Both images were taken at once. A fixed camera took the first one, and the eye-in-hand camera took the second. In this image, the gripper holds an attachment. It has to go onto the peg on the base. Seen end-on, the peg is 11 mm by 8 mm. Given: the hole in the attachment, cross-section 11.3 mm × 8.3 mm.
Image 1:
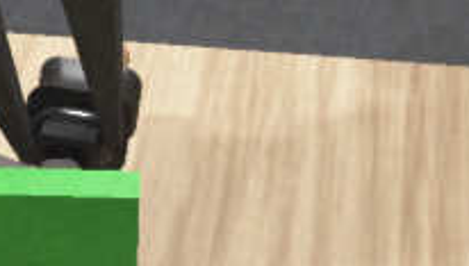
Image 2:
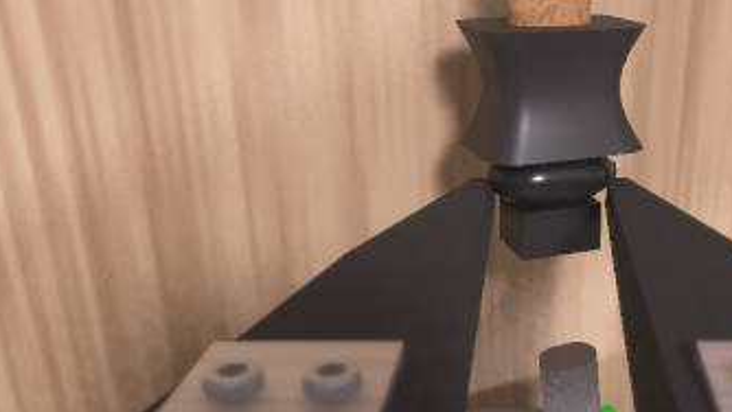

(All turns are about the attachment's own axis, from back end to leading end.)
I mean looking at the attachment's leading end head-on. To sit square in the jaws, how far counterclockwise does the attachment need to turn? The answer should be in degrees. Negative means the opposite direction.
22
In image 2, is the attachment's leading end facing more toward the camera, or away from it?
Away
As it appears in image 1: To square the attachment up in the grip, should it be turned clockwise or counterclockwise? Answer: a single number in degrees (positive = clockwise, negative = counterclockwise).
-22
